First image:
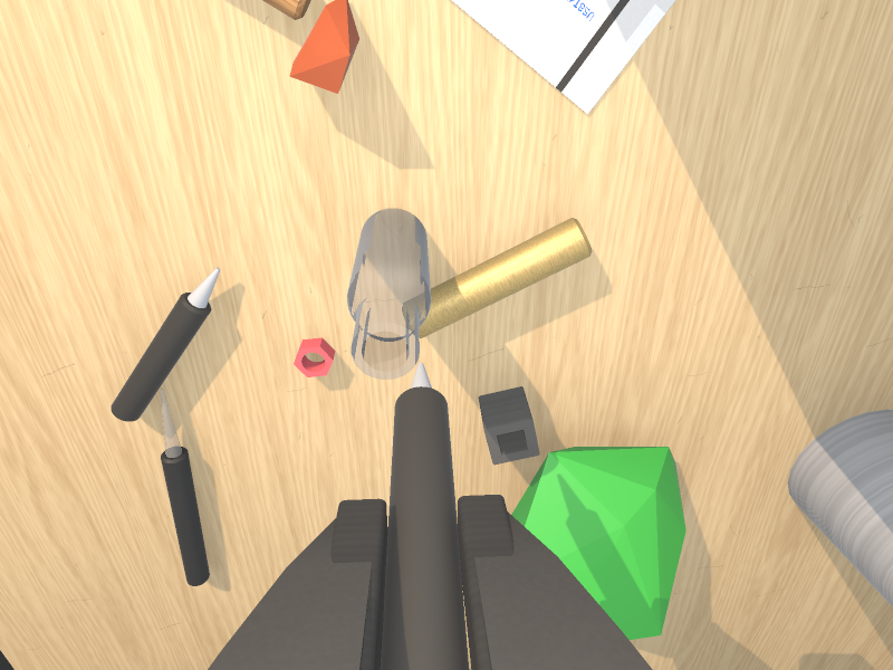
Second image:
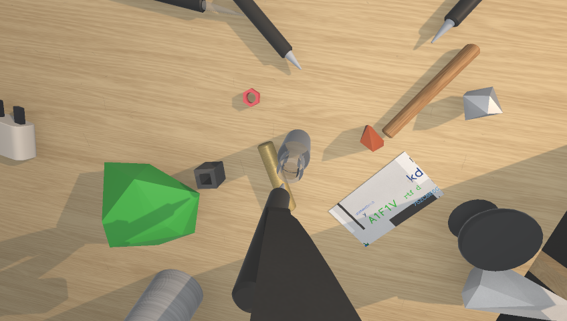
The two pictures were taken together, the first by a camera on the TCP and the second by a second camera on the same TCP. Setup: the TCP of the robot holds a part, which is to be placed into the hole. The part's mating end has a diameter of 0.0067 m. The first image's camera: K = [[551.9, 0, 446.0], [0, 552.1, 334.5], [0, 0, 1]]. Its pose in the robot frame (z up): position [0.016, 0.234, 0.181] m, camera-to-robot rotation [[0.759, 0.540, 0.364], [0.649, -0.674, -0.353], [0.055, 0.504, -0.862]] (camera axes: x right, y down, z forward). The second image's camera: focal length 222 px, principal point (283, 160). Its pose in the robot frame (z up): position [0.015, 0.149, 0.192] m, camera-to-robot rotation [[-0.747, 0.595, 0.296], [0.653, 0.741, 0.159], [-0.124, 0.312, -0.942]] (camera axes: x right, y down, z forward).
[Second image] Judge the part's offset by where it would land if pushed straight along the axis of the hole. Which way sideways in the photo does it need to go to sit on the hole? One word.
right
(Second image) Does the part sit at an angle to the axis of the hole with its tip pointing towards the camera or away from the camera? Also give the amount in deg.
0°
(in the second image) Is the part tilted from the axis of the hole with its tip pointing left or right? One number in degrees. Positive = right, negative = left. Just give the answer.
-1
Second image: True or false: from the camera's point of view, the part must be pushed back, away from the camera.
False
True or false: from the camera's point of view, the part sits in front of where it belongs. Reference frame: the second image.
False
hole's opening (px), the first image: (385, 351)
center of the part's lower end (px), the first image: (420, 364)
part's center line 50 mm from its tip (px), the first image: (423, 543)
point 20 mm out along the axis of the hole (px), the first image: (381, 404)
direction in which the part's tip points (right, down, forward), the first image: [-0.05, -0.50, 0.87]
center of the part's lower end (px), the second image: (283, 184)
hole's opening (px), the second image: (289, 170)
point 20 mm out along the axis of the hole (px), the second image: (285, 185)
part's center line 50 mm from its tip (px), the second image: (267, 239)
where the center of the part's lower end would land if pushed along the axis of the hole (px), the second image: (283, 182)
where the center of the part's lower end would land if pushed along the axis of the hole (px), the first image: (420, 359)
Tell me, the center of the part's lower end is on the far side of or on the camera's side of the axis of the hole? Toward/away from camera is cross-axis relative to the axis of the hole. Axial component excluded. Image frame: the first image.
far side
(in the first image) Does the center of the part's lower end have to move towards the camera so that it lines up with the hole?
yes
